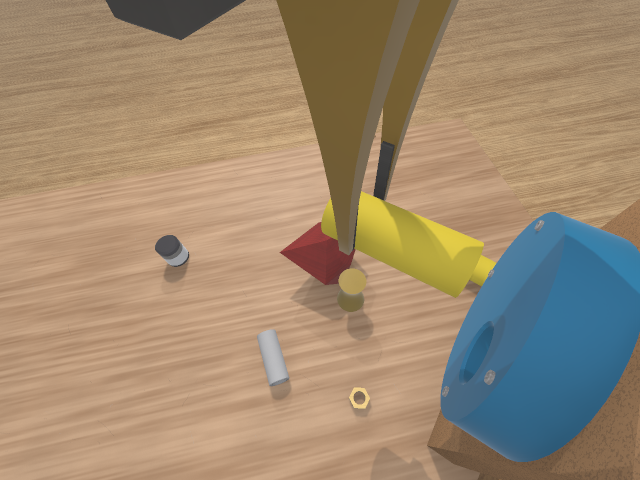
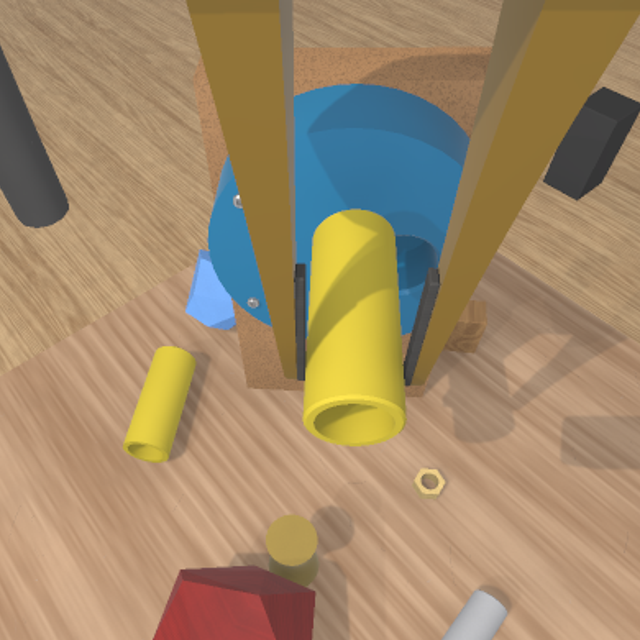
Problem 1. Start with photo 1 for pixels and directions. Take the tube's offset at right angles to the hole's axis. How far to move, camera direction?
20.2 mm away from the camera.

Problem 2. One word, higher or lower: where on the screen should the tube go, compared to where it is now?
lower

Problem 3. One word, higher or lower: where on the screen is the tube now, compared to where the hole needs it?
higher
